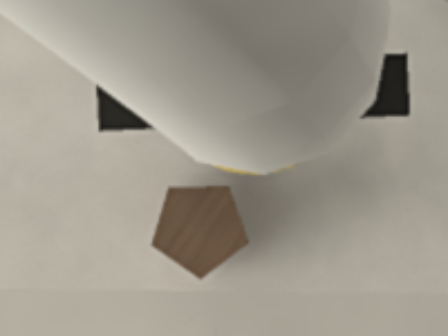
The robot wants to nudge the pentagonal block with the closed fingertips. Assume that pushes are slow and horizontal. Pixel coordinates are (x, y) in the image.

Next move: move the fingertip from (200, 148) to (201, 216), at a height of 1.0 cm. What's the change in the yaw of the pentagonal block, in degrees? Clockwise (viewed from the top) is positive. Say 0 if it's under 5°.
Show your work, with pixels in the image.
In the image, it goes mostly down.
The center of mass is at (201, 227).
The push's line passes through the center of mass.
Pushing down, through the center of mass, slides it with almost no turn.
Answer: 0
